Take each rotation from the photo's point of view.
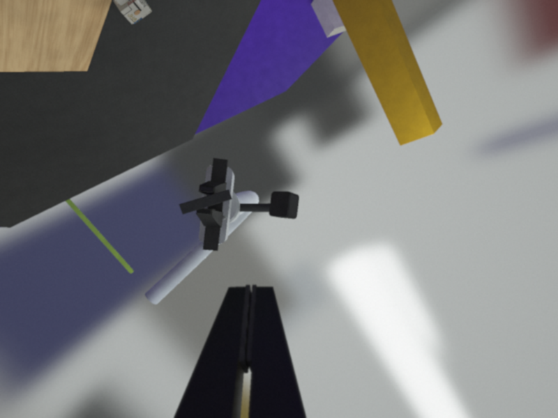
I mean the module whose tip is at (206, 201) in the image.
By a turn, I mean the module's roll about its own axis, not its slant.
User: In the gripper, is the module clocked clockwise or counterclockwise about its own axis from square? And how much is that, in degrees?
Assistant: 25° counterclockwise
